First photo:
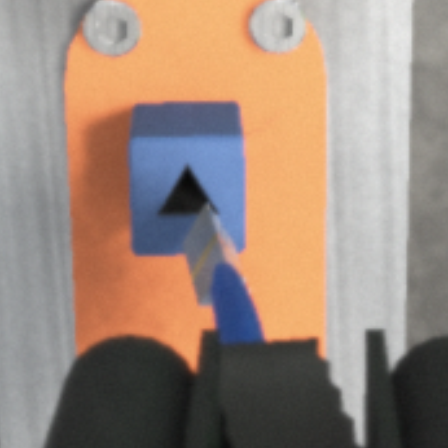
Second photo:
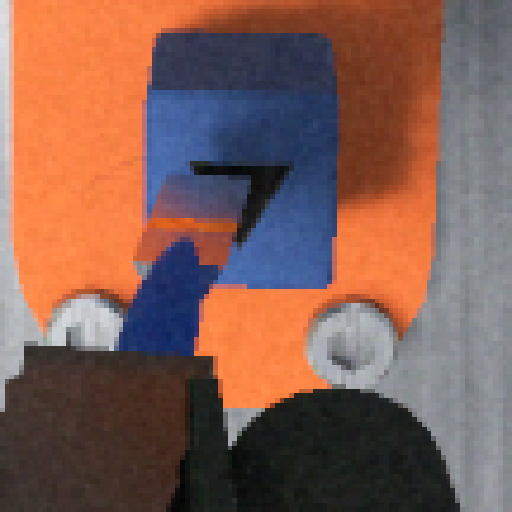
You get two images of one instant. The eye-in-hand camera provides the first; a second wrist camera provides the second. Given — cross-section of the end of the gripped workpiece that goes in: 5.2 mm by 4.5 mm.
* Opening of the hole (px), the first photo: [187, 198]
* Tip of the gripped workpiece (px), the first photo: [206, 228]
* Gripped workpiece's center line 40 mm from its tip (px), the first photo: [265, 417]
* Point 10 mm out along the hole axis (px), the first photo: [188, 232]
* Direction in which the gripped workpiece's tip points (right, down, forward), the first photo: [-0.17, -0.27, 0.95]
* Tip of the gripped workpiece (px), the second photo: [209, 197]
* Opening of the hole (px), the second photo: [240, 192]
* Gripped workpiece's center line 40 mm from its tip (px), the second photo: [111, 478]
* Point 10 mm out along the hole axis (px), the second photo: [239, 248]
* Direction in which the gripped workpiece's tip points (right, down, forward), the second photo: [0.17, -0.24, 0.96]
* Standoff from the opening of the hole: 5.2 mm
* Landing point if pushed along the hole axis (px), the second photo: [211, 170]
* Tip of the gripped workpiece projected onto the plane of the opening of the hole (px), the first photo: [205, 210]
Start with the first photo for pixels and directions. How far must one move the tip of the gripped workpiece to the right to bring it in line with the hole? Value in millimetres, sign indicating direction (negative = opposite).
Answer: -1.8
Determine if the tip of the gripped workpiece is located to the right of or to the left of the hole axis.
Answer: Right
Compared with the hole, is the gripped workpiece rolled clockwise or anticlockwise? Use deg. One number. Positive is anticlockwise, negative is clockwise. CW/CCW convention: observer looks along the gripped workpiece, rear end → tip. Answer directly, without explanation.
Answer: 0
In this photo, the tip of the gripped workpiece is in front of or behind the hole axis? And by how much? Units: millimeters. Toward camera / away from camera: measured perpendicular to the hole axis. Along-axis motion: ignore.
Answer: Behind, 1.5 mm
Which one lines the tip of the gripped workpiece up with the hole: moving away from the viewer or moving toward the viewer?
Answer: Toward
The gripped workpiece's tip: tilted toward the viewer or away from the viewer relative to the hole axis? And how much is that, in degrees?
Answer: Toward, 1 degree
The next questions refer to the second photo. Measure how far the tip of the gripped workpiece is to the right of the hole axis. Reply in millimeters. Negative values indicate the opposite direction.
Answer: -1.9
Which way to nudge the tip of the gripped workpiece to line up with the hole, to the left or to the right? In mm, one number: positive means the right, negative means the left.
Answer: 1.9
